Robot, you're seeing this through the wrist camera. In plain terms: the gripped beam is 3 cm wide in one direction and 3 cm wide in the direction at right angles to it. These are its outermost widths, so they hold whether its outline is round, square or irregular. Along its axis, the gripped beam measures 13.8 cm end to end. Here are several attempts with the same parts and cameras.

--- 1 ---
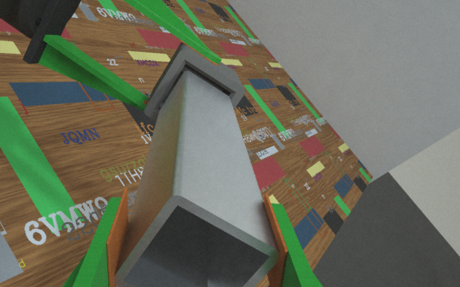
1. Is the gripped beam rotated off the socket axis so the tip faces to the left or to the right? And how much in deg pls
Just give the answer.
0.0°
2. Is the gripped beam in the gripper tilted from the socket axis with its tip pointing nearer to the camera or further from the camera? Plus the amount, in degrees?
0.4° nearer
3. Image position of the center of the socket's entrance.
(193, 101)
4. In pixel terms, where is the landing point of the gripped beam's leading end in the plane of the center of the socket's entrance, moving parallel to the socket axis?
(194, 102)
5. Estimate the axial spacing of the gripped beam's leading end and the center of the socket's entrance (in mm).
8

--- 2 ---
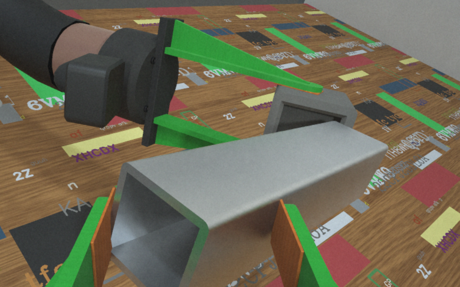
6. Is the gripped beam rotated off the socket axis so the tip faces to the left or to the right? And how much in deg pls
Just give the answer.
22.7° right
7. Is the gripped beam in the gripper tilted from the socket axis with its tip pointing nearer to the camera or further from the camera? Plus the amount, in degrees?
14.8° further
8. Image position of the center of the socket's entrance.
(304, 138)
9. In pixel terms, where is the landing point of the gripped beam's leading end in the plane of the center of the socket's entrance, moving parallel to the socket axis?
(342, 148)
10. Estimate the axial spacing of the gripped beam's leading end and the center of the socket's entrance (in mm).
17

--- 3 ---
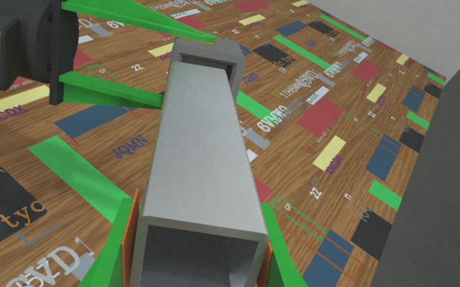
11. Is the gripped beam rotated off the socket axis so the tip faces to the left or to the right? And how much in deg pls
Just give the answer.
0.5° left
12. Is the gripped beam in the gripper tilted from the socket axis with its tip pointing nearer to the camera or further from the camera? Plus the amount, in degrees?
0.7° nearer
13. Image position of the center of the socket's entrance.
(202, 86)
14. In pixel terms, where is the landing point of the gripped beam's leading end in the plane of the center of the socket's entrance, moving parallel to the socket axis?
(194, 80)
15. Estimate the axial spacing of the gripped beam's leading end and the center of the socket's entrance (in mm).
23

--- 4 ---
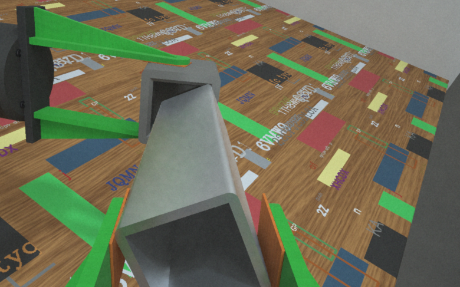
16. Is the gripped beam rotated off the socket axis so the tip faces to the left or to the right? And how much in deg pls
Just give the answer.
0.2° right
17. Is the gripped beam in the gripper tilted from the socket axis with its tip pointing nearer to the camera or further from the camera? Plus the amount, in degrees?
3.1° further
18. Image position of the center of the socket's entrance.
(178, 111)
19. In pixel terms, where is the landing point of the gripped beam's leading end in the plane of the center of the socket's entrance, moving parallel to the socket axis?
(194, 115)
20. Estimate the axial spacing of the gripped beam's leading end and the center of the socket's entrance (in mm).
3

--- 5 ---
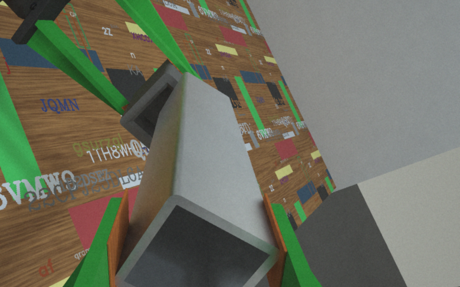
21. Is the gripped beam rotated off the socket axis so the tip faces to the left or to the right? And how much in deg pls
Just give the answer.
1.3° left
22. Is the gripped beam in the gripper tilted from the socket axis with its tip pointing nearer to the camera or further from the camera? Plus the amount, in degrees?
4.6° further
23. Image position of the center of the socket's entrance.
(168, 122)
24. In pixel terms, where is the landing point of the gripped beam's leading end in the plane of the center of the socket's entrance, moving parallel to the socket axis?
(194, 101)
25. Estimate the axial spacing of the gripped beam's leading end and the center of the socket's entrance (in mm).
10

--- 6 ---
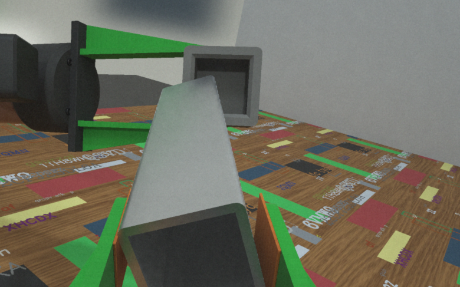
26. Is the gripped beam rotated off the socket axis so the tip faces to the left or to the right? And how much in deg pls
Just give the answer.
4.6° left
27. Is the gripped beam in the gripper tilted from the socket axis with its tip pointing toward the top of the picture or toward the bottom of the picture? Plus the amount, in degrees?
19.8° up
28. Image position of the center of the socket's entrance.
(220, 85)
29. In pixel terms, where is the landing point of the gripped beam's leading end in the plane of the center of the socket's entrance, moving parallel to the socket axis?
(194, 108)
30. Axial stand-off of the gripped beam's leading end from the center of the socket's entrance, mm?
Can't tell exactly when looking along the axis: about 0 to 22 mm. A look from the side would settle it.

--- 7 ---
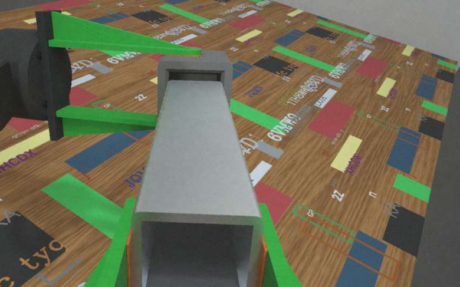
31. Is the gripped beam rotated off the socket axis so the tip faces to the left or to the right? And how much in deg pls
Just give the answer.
0.0°
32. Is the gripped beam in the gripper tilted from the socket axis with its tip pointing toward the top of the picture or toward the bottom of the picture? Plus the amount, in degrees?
0.0°
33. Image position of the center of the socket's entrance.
(193, 98)
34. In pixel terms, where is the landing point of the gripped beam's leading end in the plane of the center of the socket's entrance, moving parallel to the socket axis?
(193, 98)
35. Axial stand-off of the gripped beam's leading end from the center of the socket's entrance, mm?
Can't tell exactly when looking along the axis: about 11 to 35 mm. A look from the side would settle it.

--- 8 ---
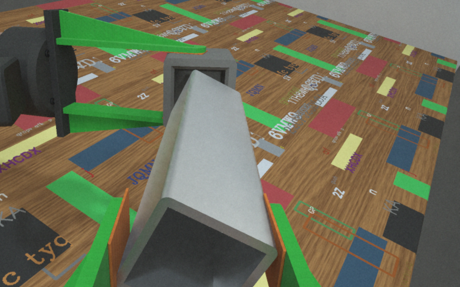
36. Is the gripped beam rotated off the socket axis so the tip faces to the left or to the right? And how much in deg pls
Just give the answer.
2.8° right
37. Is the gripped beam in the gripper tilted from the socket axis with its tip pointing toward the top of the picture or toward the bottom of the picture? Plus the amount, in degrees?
0.7° up
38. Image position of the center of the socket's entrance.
(198, 95)
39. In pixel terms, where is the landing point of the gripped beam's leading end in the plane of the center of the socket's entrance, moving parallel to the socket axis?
(203, 93)
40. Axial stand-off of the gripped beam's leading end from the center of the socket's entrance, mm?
Can't tell exactly when looking along the axis: about 17 to 43 mm. A look from the side would settle it.
